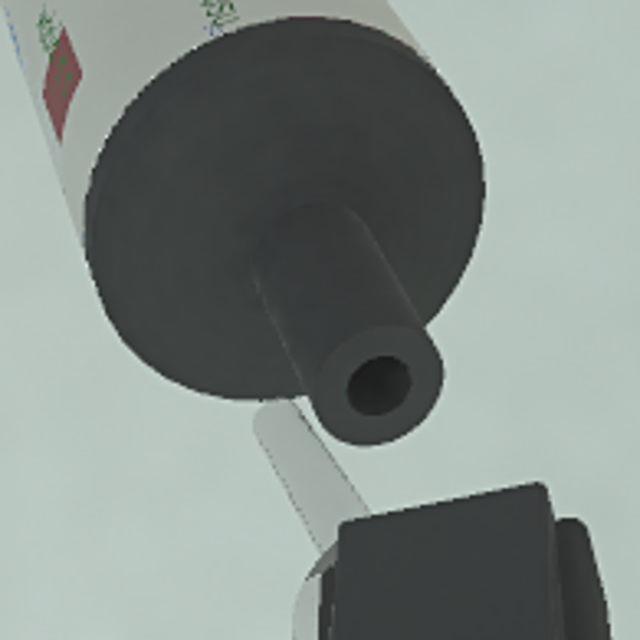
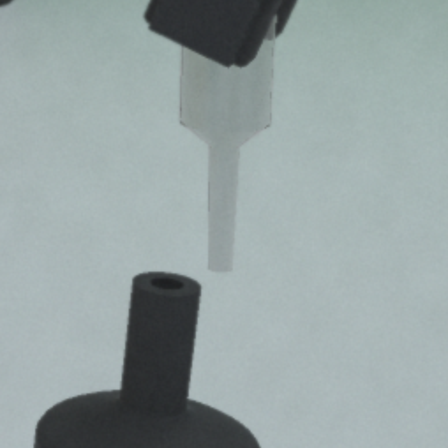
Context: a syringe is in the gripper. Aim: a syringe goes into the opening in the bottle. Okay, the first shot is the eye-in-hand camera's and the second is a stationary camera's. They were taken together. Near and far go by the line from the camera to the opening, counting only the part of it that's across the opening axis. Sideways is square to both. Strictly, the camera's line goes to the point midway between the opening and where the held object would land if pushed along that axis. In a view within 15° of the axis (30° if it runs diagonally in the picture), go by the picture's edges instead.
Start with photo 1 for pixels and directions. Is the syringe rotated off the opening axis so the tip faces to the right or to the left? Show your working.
Tip at (276, 420)
10 mm back along its center line: (331, 509)
If it were straight, that would be at (317, 515)
The difference has a component of 15.1 px to the right
At about 17.32 px/mm, that's 15.1 / 17.32 = 0.9 mm
Its rear end leans asin(0.9 / 10) = 5° that way, so its tip points to the left
Answer: Left
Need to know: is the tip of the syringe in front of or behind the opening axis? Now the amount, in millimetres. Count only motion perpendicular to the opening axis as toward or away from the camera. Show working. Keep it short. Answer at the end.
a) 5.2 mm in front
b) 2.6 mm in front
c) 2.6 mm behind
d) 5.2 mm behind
Photo 1: tip at (276, 420), opening at (379, 386)
Photo 2: tip at (220, 268), opening at (167, 283)
Let g be the gap along the axis, d the offset away from photo 1's camera, and s the offset to the right in photo 1
s ≈ -6.9 mm
In photo 1 it looks -1.4 mm out along the axis: 0.6 g + 0.8 d + 0.03 s = -1.4
In photo 2 it looks 2.7 mm out along the axis: 0.94 g + 0.33 d + 0.03 s = 2.7
Solving: g = 4.9 mm, d = -5.2 mm
Answer: a
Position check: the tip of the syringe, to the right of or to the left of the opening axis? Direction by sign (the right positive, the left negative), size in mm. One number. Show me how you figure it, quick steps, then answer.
Tip at (276, 420), opening at (379, 386)
Gap along the axis ≈ 4.8 mm
Pushed straight in, it lands at (258, 378)
Its miss has a component of 106.2 px to the left
Scale that way ≈ 15.5 px/mm
Offset = 106.2 / 15.5 = 6.9 mm
Answer: -6.9
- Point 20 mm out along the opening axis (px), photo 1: (476, 574)
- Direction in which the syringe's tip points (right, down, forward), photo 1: [-0.41, -0.27, 0.87]
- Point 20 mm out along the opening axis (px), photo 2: (184, 136)
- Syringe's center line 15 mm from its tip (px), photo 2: (224, 153)
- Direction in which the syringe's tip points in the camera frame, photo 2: [0.00, 0.97, 0.26]
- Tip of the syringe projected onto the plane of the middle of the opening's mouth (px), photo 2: (215, 304)
